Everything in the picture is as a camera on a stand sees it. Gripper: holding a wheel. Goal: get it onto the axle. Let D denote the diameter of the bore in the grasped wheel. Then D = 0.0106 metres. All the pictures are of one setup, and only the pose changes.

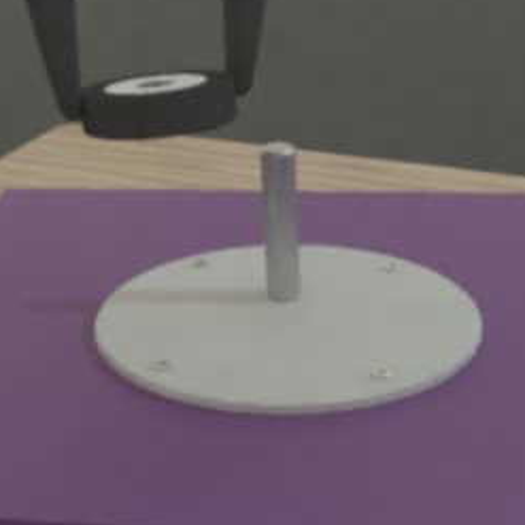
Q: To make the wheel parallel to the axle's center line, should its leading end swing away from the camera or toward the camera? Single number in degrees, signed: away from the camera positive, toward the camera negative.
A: +8
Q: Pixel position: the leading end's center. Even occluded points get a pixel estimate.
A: (159, 124)
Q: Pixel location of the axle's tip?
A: (277, 147)

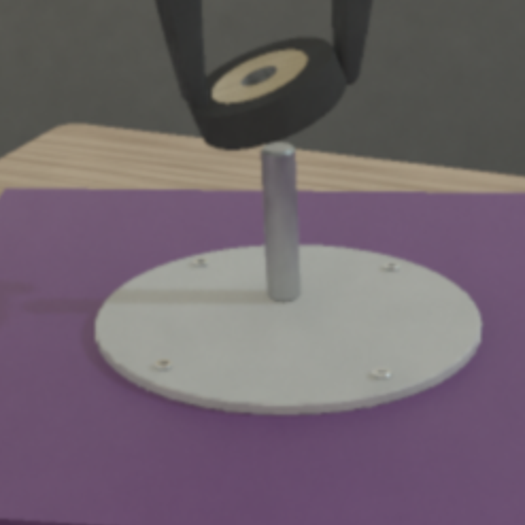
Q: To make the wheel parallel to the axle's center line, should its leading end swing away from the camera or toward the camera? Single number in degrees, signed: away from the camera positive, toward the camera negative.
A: -6
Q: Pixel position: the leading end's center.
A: (274, 111)
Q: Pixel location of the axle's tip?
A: (277, 147)

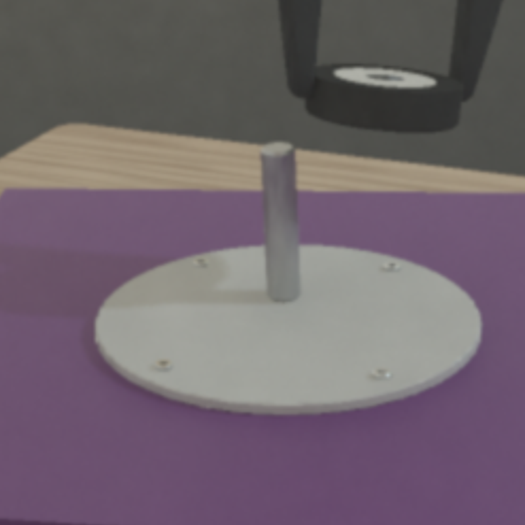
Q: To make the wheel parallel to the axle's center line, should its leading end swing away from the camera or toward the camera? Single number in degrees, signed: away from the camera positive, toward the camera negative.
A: +7
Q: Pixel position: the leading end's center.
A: (380, 117)
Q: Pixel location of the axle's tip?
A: (277, 147)
